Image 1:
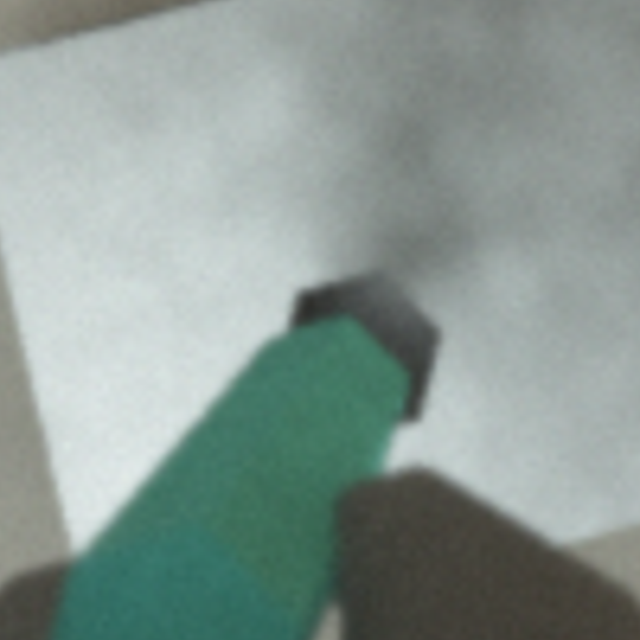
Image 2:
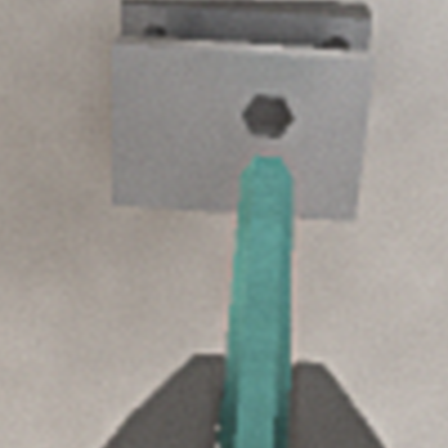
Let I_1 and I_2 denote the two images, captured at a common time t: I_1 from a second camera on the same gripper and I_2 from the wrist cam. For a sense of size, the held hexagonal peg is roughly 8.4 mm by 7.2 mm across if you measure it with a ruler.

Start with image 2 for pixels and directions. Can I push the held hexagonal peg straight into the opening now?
Yes. It's lined up and straight, so push it straight in.
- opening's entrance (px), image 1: x=357, y=356
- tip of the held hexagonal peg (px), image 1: x=327, y=399
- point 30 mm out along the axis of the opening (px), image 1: x=318, y=420
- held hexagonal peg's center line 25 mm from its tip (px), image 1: x=289, y=463
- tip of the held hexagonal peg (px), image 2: x=266, y=176
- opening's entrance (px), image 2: x=267, y=116
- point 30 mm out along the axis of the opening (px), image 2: x=264, y=203
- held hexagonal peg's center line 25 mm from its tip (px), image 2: x=262, y=263
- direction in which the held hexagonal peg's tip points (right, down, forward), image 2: [0.09, -0.56, 0.82]
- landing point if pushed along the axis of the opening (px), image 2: x=268, y=117
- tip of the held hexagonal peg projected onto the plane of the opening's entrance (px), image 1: x=354, y=355
